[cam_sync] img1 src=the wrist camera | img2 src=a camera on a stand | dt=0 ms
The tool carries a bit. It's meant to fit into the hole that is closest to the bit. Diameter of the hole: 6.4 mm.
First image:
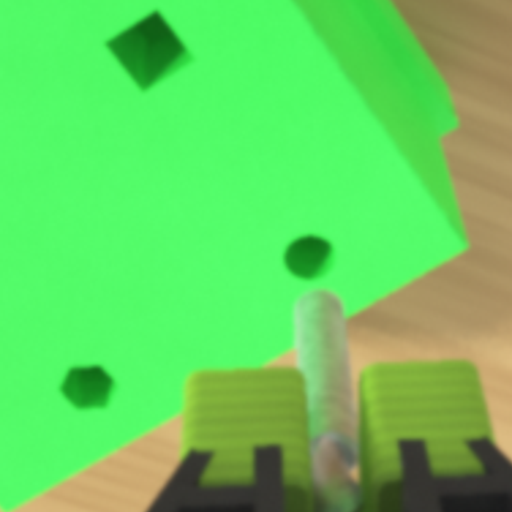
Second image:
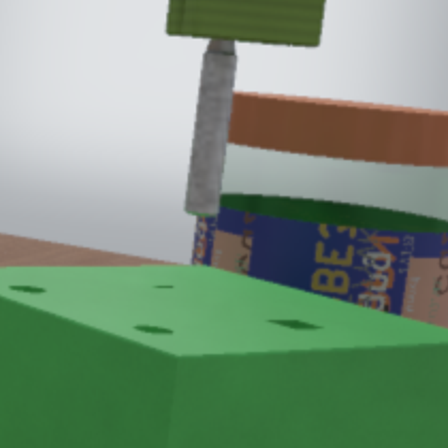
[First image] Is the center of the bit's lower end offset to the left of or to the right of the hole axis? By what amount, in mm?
0.6 mm right
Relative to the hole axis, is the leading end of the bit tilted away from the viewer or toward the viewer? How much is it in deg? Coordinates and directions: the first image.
0°
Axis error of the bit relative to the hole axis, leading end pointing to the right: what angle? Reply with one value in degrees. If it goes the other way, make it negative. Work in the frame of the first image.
0
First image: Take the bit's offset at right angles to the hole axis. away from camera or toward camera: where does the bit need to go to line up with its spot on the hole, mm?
away from camera, 5.1 mm
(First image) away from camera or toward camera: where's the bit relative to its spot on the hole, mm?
toward camera, 5.1 mm
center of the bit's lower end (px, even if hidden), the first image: (318,307)
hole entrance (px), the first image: (309,257)
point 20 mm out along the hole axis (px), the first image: (317,351)
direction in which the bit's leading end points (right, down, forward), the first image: [-0.07, -0.46, 0.89]
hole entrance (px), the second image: (153,329)
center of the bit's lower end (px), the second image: (200,214)
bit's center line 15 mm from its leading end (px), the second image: (212,120)
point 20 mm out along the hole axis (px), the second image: (168,206)
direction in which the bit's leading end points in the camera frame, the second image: [-0.09, 0.99, 0.14]
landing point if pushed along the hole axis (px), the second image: (185,333)
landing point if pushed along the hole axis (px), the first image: (311,220)
